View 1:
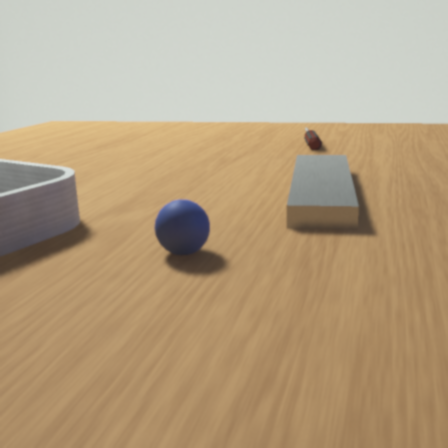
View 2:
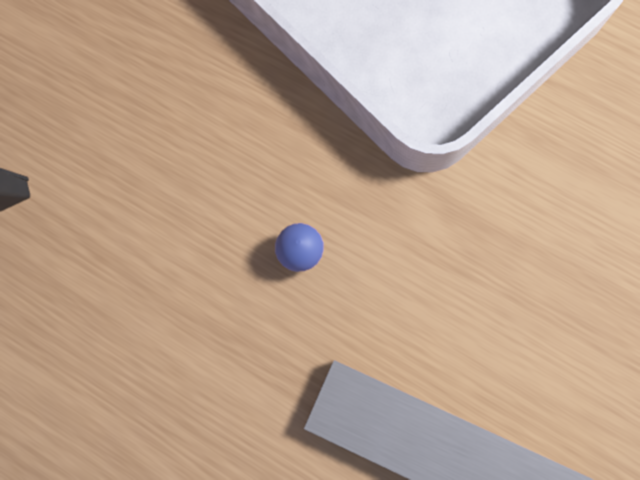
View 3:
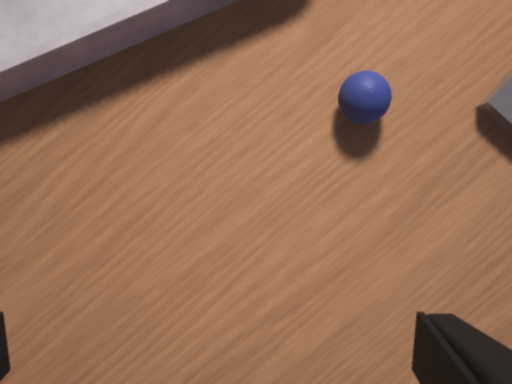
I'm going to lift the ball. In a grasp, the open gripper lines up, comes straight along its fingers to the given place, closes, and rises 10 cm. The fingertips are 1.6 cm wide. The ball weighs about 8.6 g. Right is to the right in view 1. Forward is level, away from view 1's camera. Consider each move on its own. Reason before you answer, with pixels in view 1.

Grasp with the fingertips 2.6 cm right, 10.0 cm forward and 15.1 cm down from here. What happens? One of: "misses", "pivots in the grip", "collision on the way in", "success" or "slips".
Open fingertips: (126, 277) and (290, 234)
Their height above the table: 0.8 cm
Way in: clear.
Between the pads: nothing. They close 0.7 cm to the side of it.
Answer: misses

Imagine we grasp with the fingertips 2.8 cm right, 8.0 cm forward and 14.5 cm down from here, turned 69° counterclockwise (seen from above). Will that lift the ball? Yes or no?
Open fingertips: (201, 225) and (247, 300)
Their height above the table: 1.4 cm
Way in: a finger hits the ball at (192, 201).
Answer: No

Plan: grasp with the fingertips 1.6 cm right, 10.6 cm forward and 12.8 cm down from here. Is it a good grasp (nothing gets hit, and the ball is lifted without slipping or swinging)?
Open fingertips: (103, 227) and (272, 192)
Their height above the table: 3.0 cm
Way in: clear.
Between the pads: nothing. They close 0.6 cm short of it.
Answer: No.
